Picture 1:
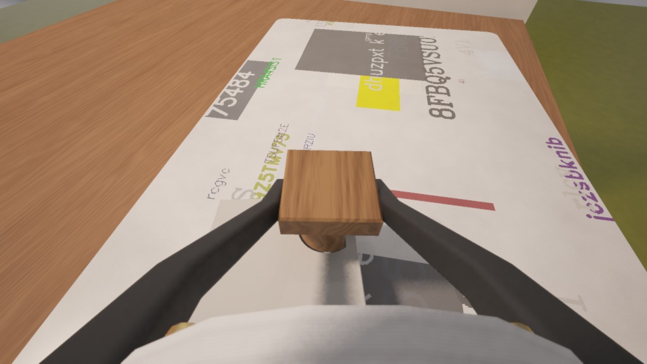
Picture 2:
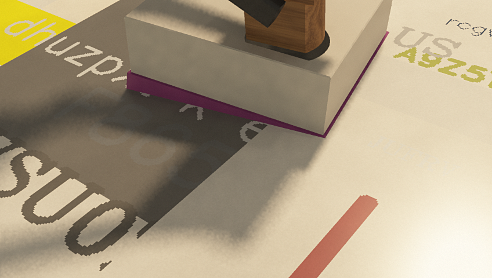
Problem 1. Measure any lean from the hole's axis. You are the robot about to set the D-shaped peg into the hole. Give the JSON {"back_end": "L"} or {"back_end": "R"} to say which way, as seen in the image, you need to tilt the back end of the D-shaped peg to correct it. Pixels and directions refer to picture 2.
{"back_end": "R"}

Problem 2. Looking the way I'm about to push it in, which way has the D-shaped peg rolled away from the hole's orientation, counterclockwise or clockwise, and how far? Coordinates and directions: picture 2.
Clockwise, 2°.

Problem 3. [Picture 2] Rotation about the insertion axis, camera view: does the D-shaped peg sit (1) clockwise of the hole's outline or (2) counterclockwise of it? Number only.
1

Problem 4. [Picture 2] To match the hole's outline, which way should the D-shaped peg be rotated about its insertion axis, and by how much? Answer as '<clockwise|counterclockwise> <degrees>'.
counterclockwise 2

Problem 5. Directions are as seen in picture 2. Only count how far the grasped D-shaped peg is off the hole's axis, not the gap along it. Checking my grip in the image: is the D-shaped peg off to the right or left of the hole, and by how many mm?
Left, 0.8 mm

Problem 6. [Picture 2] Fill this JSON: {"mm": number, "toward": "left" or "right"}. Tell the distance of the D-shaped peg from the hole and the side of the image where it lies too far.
{"mm": 0.8, "toward": "left"}

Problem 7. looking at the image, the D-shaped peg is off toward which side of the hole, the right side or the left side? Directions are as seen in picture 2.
the left side
